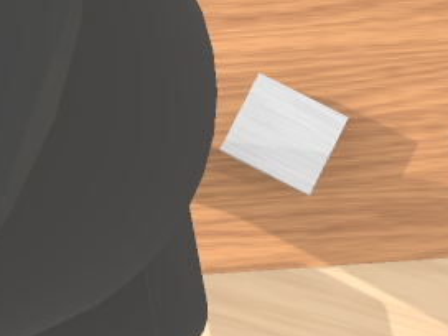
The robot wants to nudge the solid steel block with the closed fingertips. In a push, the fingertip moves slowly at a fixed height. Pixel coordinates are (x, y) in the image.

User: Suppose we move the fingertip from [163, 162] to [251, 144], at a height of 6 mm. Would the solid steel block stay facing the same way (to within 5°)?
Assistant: Yes
